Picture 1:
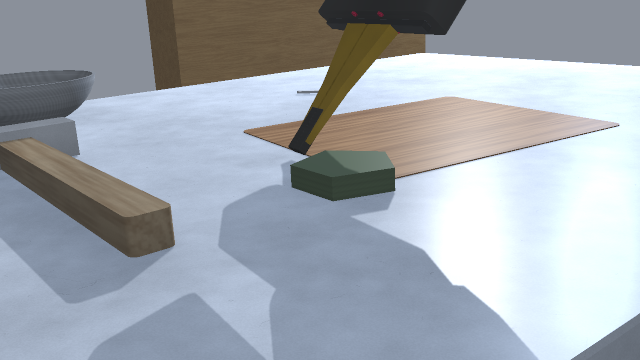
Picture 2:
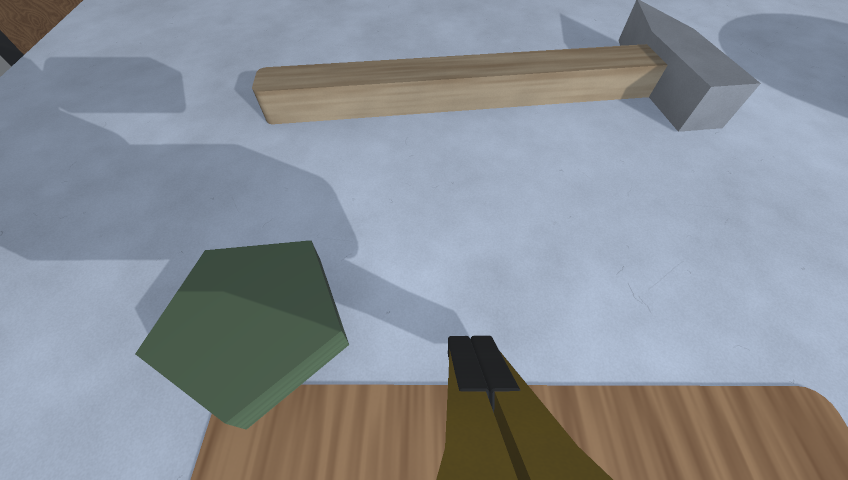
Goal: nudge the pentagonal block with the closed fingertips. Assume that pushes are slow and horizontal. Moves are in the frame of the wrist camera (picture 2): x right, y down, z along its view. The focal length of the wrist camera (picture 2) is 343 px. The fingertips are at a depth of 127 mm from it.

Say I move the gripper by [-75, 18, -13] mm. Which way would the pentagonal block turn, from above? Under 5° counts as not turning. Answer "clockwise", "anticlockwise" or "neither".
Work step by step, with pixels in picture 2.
The push goes from [470, 345] to [250, 412].
In picture 2, it goes mostly left.
The center of mass is at [254, 319].
The push's line passes below the center of mass.
Pushing left, below the center of mass, turns it clockwise.
Answer: clockwise

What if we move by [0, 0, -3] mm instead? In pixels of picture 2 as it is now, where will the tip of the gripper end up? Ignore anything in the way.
[471, 348]

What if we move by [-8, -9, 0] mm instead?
[447, 321]

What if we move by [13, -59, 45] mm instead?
[484, 199]

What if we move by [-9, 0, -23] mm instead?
[450, 369]
